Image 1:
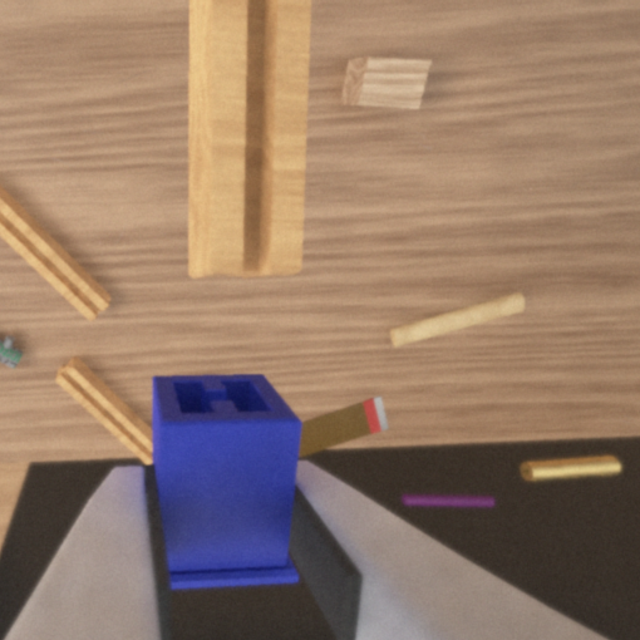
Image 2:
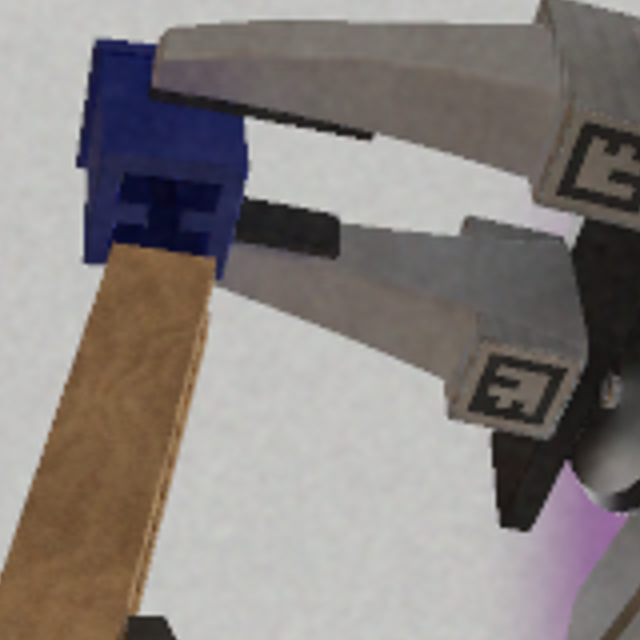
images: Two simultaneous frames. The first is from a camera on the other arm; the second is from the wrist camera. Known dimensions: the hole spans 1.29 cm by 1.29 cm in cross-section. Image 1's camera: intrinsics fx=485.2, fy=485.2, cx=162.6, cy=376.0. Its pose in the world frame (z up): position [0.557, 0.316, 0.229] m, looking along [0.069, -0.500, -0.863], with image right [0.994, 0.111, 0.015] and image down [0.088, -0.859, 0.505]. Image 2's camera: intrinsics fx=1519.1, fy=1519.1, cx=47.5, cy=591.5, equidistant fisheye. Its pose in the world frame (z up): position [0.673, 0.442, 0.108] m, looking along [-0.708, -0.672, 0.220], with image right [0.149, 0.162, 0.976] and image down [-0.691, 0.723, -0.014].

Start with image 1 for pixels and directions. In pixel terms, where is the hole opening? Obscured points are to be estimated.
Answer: (218, 394)

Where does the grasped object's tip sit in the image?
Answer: (241, 276)

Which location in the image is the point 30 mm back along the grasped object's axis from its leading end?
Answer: (245, 47)

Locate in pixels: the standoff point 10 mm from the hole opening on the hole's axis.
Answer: (221, 331)

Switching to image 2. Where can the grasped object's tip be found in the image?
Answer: (162, 288)

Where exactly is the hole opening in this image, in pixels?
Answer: (164, 218)

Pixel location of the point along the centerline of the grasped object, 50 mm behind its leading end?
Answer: (73, 592)

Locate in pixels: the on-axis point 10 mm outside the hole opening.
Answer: (165, 265)

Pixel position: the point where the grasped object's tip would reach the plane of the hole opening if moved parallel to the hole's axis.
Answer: (160, 202)

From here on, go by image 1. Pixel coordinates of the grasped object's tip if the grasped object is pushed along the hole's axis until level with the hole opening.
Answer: (234, 392)

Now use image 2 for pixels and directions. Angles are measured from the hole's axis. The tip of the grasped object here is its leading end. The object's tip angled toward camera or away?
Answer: away

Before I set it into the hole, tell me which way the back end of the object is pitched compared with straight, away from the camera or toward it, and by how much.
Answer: Toward the camera by 2°

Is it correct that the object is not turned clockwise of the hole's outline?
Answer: Yes

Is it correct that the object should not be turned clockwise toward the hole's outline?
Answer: No

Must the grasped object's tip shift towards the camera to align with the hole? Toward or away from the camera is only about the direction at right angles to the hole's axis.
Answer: No

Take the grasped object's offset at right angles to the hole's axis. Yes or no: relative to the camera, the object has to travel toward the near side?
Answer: No
